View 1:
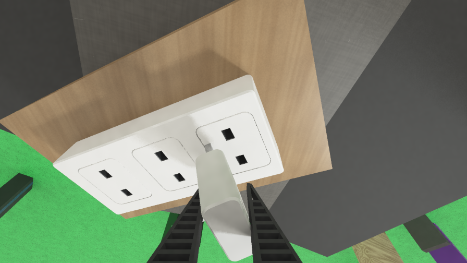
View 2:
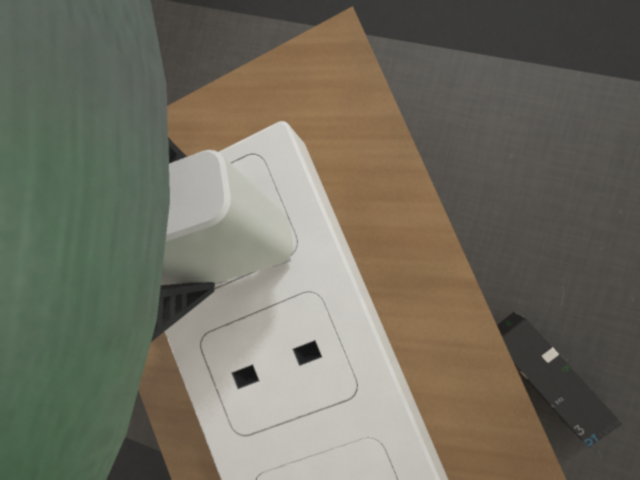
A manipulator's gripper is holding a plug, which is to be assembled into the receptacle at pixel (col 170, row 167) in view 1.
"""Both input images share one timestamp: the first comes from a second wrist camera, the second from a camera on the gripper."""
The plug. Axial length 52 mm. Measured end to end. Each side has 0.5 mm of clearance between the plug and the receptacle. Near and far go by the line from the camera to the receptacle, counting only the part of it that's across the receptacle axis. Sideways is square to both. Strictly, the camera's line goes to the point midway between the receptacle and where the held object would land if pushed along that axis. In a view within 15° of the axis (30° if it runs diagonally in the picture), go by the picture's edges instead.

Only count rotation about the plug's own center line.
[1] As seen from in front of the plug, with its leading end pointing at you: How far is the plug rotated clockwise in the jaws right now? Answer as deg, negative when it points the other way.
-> 18
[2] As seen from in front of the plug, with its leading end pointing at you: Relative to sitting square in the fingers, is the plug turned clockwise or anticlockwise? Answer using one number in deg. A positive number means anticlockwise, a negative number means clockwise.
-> -18
